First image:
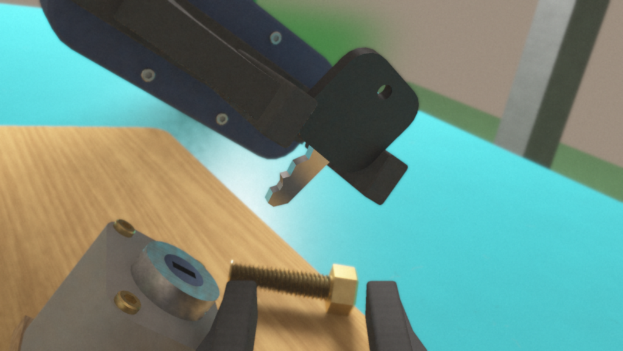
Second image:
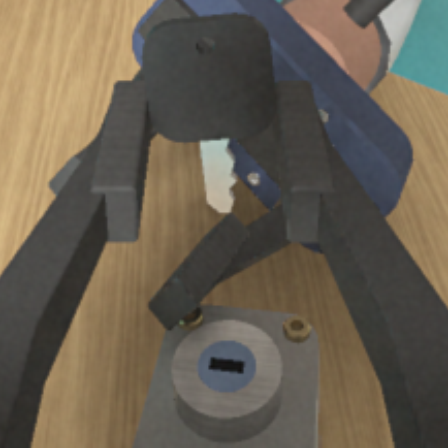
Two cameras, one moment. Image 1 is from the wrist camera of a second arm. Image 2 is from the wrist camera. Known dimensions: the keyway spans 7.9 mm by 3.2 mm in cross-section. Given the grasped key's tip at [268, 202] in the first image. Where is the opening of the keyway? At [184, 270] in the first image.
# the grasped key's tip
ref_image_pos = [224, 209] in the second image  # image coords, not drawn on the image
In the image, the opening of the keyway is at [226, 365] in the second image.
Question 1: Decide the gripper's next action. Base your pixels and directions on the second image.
Tilt the grasped key's rear end 3° right and 5° towards the camera, pivoting on its leading end. Roll it 10° clockwise, as seen from its rear end. Shift the grasped key 1 mm left and 12 mm towards the camera. Then slide it straight in.
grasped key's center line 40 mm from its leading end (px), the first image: [380, 90]
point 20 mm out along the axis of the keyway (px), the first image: [227, 216]
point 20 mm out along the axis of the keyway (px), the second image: [223, 296]
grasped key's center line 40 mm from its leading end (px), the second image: [205, 45]
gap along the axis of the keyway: 33 mm
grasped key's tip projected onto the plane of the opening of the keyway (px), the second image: [230, 320]
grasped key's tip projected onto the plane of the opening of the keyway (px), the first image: [192, 296]
